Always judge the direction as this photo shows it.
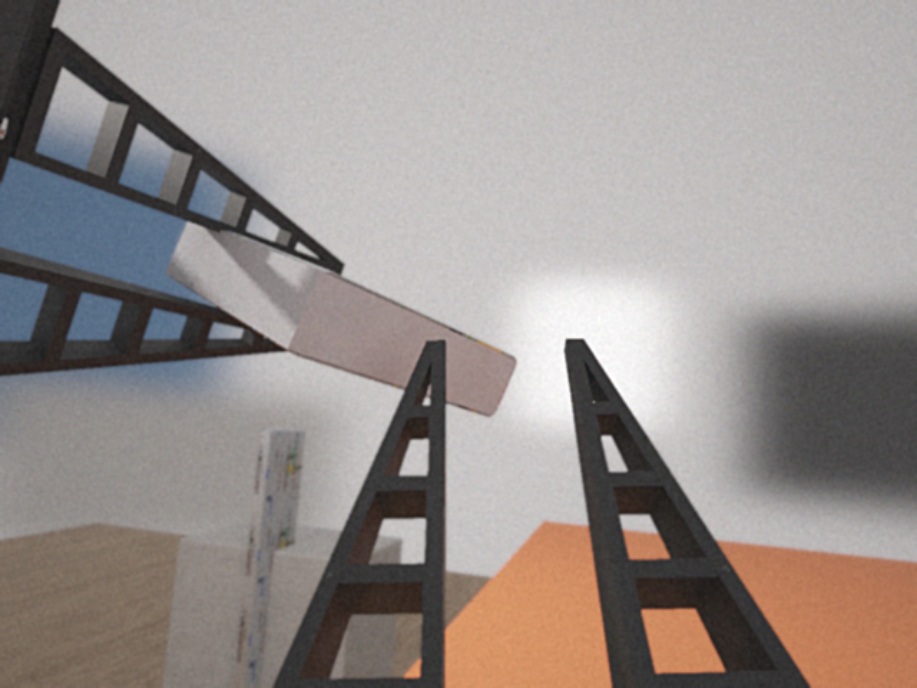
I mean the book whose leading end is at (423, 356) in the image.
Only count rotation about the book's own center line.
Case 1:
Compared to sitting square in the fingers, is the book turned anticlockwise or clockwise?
clockwise

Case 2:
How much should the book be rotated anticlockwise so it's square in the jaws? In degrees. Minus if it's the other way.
4
